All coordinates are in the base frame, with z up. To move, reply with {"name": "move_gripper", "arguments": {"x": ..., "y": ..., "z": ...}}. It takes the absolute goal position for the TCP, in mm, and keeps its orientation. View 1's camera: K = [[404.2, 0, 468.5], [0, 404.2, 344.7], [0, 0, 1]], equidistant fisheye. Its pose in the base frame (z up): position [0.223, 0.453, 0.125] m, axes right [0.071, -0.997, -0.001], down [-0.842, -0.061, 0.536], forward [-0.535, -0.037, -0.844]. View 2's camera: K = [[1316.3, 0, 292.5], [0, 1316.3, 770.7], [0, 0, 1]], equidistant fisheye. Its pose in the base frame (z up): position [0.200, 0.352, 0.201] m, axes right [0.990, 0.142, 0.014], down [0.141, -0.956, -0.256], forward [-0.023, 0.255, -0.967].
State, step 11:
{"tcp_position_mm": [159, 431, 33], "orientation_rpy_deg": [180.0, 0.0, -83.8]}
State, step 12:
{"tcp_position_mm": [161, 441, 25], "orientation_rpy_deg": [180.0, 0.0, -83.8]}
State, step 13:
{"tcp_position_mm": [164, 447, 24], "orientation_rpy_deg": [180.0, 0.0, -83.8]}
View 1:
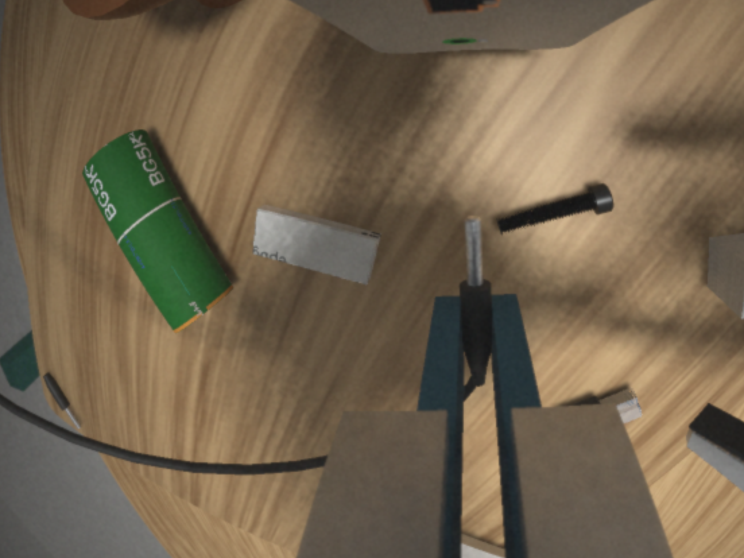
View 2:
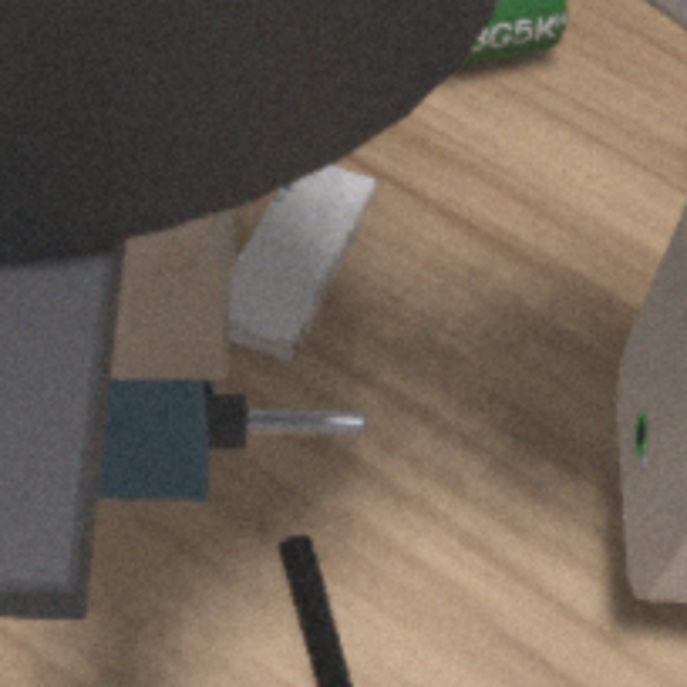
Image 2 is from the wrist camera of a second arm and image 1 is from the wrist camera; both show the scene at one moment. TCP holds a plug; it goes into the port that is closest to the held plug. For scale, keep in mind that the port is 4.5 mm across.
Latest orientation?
[180.0, 0.0, -83.8]

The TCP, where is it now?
[164, 447, 24]

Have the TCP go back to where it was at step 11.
{"name": "move_gripper", "arguments": {"x": 159, "y": 431, "z": 33}}

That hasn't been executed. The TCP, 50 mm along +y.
{"name": "move_gripper", "arguments": {"x": 164, "y": 497, "z": 24}}
